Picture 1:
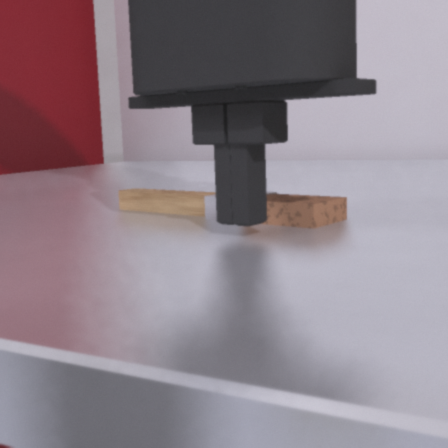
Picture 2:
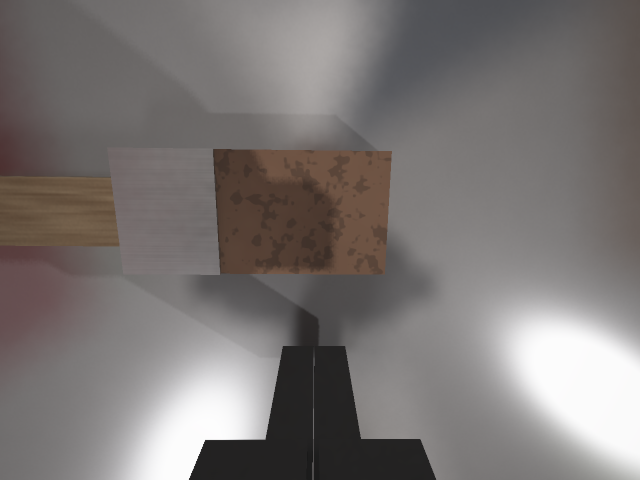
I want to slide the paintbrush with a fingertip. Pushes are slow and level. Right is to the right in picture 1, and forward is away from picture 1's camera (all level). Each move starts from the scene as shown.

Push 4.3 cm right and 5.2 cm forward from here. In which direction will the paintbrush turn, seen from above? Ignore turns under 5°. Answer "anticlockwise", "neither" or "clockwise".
anticlockwise

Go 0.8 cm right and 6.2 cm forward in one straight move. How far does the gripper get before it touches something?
About 3.0 cm

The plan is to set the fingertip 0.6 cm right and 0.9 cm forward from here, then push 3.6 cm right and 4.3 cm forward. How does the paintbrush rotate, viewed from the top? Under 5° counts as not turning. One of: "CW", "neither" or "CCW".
CCW

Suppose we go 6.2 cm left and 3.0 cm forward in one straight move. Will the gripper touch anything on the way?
No.

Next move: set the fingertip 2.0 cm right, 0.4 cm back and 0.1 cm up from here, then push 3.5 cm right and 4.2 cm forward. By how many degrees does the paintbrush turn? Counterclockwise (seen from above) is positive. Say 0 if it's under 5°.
23
